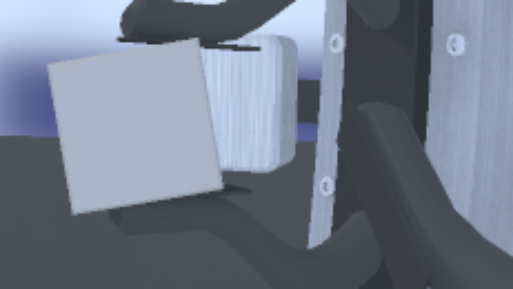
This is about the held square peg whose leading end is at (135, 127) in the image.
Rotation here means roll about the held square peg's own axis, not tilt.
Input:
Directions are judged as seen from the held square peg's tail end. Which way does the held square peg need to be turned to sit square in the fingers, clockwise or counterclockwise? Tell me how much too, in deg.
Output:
13° counterclockwise
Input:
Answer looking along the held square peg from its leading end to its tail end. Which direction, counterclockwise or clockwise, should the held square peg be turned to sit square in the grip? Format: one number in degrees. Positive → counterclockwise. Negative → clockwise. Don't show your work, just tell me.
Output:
-13
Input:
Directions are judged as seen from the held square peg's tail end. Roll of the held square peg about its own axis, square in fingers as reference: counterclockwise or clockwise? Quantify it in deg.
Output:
13° clockwise
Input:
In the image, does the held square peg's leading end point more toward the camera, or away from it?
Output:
Toward
